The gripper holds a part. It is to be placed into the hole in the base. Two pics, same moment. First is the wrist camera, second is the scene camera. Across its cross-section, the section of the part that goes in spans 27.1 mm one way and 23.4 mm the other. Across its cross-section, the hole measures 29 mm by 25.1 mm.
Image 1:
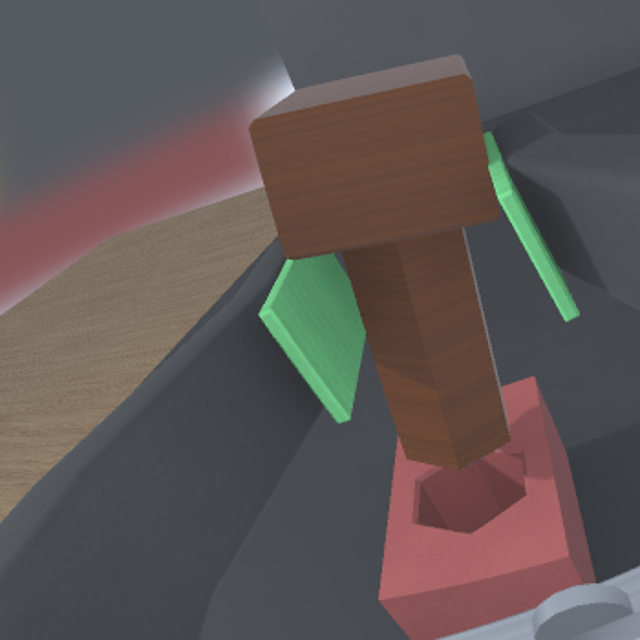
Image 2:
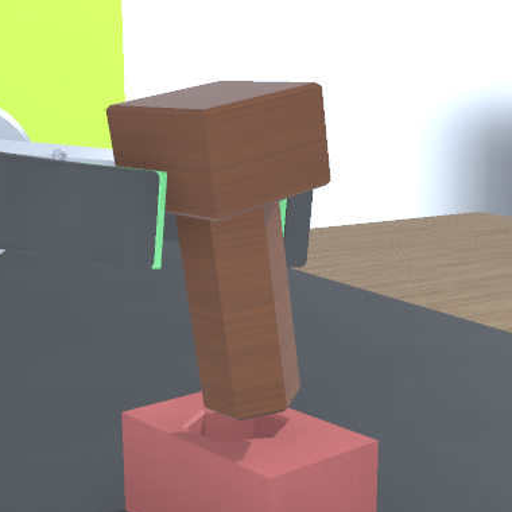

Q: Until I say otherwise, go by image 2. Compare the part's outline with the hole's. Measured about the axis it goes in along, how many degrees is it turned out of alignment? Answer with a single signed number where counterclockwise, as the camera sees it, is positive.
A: +1.7 degrees
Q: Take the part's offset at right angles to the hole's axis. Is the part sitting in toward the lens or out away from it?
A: in
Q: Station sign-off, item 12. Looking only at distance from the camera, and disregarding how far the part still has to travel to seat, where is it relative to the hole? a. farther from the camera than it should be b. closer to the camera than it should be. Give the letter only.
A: b
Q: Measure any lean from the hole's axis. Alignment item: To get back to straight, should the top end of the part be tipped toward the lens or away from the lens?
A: The top end should be tipped 6.0° away from the lens.
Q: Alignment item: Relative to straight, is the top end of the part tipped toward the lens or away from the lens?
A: The top end is tipped 6.0° toward the lens.
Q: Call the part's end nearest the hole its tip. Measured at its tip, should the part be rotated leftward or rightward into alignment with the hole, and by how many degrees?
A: Leftward, 6.7°
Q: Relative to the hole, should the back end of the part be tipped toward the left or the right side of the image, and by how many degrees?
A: Toward the right side, 6.7 degrees
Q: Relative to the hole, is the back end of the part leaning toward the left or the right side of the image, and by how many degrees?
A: Toward the left side, 6.7 degrees
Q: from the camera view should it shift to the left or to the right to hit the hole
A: to the left
